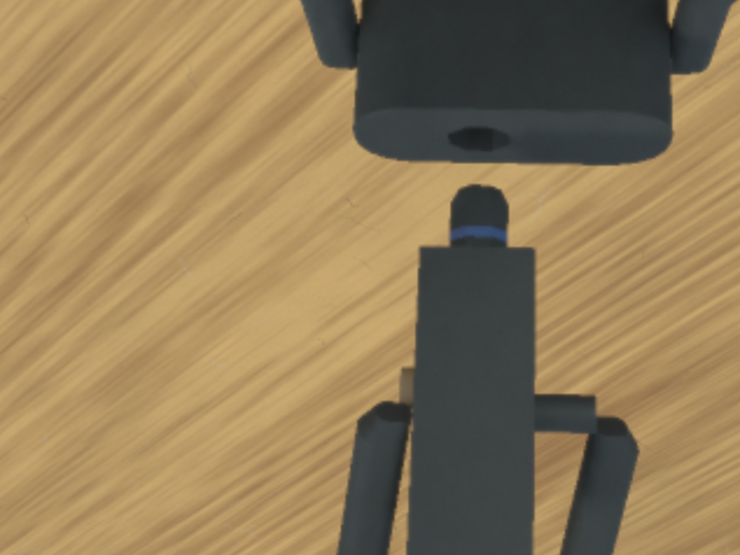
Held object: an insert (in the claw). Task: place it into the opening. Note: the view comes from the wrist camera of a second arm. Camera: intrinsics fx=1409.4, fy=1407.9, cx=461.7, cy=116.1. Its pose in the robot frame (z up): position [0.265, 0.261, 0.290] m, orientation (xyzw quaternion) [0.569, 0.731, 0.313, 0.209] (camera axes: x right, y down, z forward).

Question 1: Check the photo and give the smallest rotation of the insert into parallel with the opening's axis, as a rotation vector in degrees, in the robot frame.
[0, 0, 0]

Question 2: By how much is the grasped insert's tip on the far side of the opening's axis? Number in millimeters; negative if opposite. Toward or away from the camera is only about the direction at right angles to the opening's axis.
0.0

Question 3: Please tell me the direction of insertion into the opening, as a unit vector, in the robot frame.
[-0.39, -0.03, -0.92]

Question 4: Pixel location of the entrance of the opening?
[479, 139]

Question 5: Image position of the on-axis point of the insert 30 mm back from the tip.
[472, 496]

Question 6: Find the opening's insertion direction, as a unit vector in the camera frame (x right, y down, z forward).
[0.03, -0.92, 0.40]

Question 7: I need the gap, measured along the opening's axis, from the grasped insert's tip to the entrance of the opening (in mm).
5.8 mm

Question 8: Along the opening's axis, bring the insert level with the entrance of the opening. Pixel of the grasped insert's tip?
[481, 139]

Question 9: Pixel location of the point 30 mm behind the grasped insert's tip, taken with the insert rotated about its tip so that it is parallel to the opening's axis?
[472, 496]

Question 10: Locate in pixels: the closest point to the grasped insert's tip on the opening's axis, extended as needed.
[477, 192]
